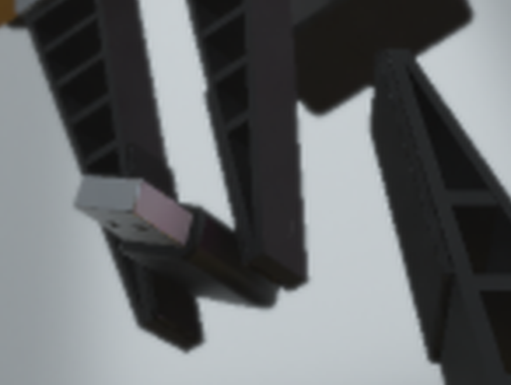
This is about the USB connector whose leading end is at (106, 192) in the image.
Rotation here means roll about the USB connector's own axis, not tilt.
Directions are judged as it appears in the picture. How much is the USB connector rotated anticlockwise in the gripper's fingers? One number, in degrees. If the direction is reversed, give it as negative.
-32
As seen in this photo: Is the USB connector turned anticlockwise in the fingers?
no
